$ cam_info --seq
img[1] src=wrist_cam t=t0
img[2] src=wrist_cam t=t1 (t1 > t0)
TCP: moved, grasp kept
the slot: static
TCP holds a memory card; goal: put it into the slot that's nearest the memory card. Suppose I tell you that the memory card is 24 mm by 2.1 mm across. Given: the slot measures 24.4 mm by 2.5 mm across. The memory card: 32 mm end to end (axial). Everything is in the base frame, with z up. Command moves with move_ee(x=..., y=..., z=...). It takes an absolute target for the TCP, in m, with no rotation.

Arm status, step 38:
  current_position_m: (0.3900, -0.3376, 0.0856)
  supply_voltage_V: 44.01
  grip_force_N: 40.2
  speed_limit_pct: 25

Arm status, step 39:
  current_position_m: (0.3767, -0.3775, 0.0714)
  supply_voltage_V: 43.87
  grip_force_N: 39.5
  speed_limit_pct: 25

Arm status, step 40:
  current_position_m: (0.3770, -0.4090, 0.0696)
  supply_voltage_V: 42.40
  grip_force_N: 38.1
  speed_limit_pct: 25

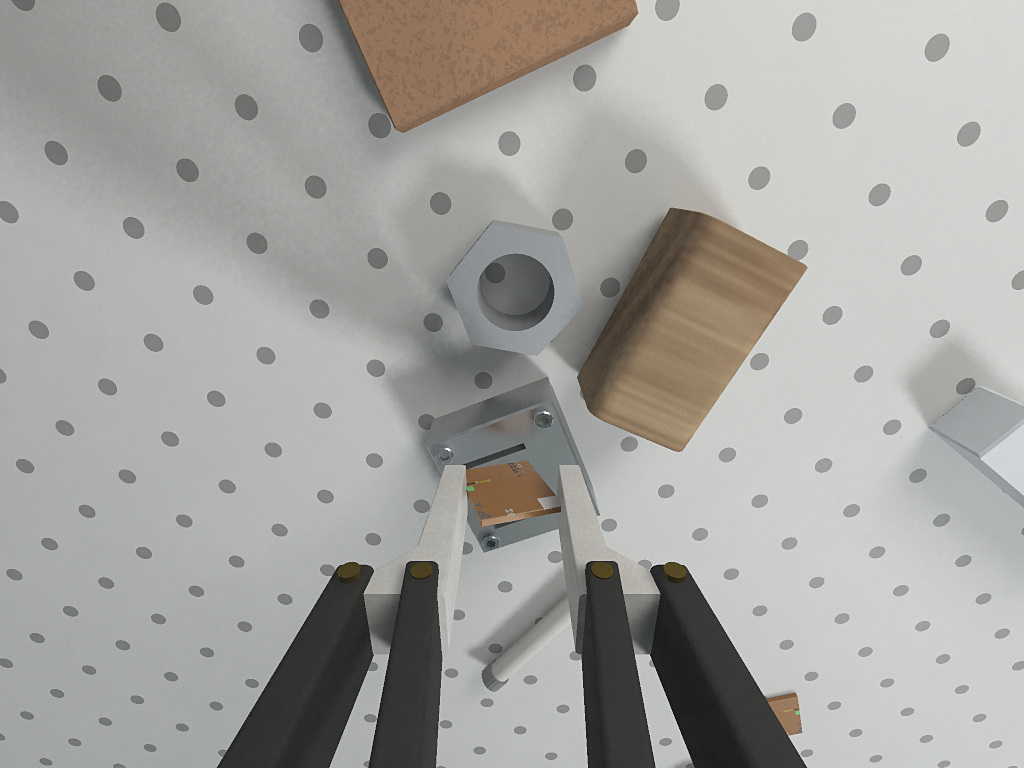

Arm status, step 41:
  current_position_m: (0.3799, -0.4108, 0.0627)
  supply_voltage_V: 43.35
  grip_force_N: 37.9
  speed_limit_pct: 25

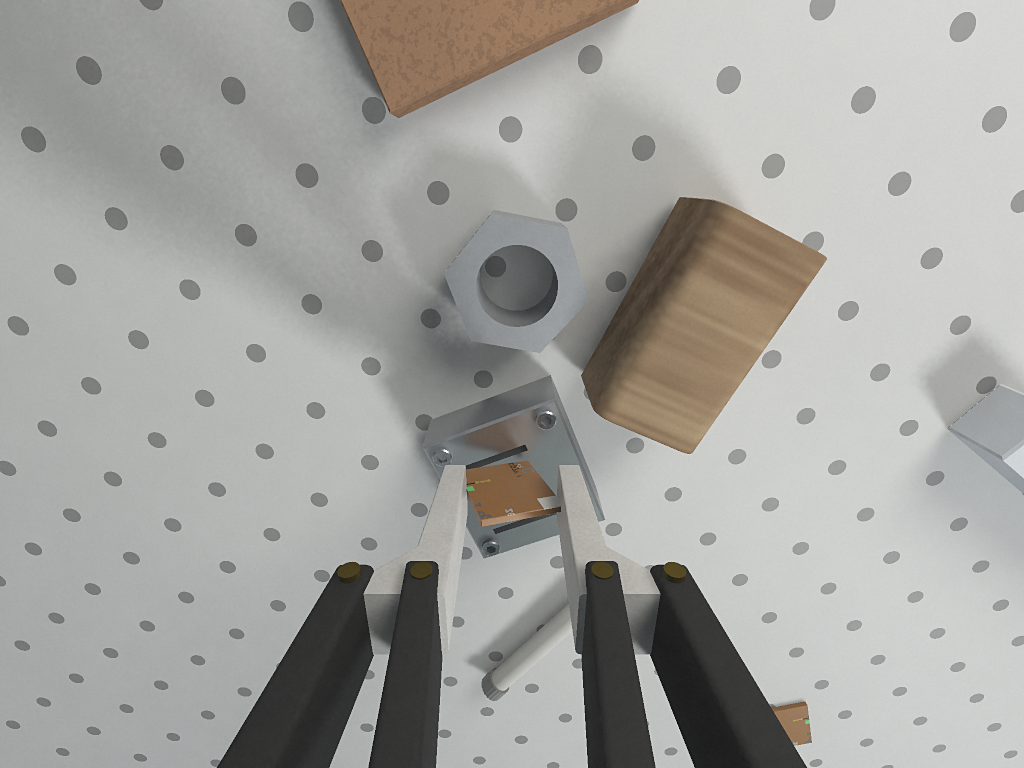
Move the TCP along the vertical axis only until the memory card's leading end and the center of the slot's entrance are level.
move_ee(x=0.3799, y=-0.4108, z=0.0572)
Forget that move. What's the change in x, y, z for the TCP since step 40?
(0.0029, -0.0018, -0.0069)
